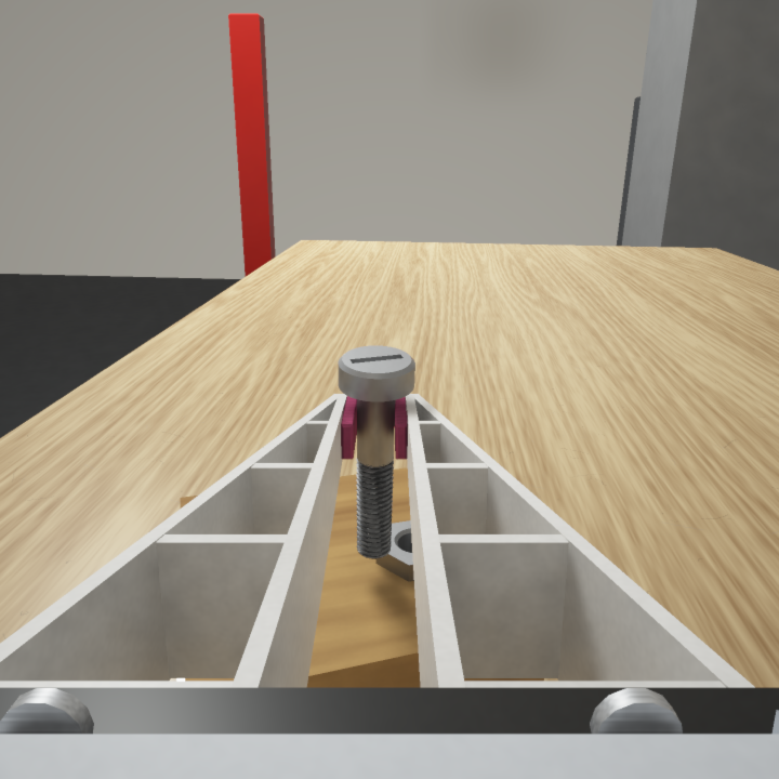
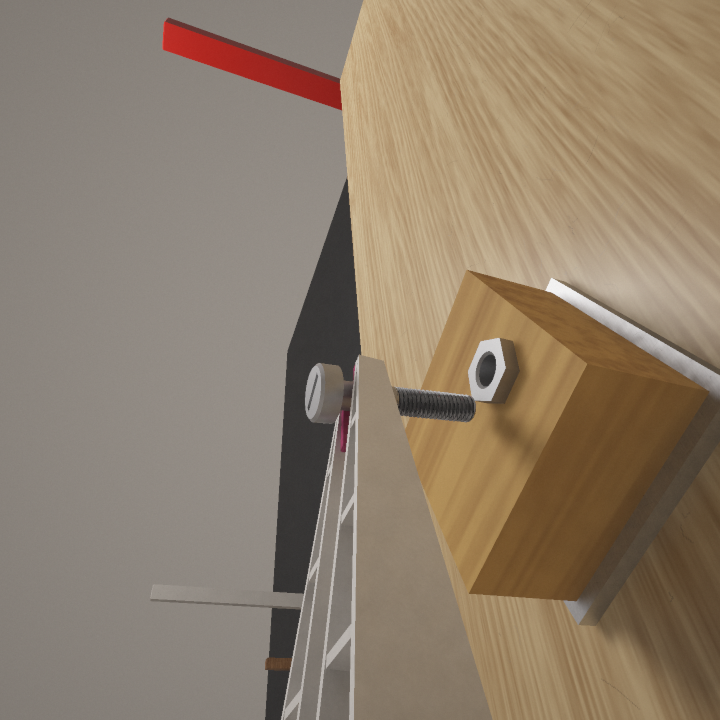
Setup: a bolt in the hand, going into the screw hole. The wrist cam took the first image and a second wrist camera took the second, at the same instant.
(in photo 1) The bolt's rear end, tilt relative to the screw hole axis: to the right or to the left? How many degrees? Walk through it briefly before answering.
Leading end at (373, 548)
30 mm back along its center line: (375, 433)
If it were straight, that would be at (374, 426)
The difference has a component of 2.1 px to the right
At about 4.78 px/mm, that's 2.1 / 4.78 = 0.4 mm
Its rear end leans asin(0.4 / 30) = 1° that way, so its leading end points to the left
Answer: Right, 1°
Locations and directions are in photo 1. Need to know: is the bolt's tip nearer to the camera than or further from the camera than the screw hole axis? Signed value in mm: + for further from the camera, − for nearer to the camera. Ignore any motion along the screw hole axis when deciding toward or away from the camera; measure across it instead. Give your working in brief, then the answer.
Photo 1: leading end at (373, 548), screw hole at (417, 540)
Photo 2: leading end at (468, 408), screw hole at (485, 370)
Let g be the gap along the axis, d the offset away from photo 1's camera, and s the offset to the right in photo 1
s ≈ -10.1 mm
In photo 1 it looks -2.2 mm out along the axis: 0.84 g + 0.54 d + 0.02 s = -2.2
In photo 2 it looks 11.9 mm across the axis (down is positive): -0.63 d - 0.77 s = 11.9
Solving: g = 1.8 mm, d = -6.5 mm
Answer: -6.5
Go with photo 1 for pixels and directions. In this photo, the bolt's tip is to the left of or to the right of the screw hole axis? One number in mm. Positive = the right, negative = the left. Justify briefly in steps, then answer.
Leading end at (373, 548), screw hole at (417, 540)
Gap along the axis ≈ 1.8 mm
Pushed straight in, it lands at (373, 555)
Its miss has a component of 43.3 px to the left
Scale that way ≈ 4.31 px/mm
Offset = 43.3 / 4.31 = 10.0 mm
Answer: -10.0
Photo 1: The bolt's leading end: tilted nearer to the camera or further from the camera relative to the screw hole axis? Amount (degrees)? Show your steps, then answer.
If it were straight, the bolt would be seen about 57° from end-on
It's seen about 50° from end-on
Its rear end leans 57 - 50 = 7° nearer to the camera, so its leading end points further from the camera
Answer: Further, 7°
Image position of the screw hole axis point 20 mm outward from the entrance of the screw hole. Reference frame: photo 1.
(419, 464)
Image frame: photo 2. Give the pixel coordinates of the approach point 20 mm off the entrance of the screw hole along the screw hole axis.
(421, 356)
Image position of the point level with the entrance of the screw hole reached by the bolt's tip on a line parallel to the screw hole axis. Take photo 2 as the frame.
(474, 409)
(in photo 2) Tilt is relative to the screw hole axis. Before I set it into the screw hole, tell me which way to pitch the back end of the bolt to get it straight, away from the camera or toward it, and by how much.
Away from the camera by 5°
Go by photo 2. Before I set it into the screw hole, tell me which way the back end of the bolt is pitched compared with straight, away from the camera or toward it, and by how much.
Toward the camera by 5°
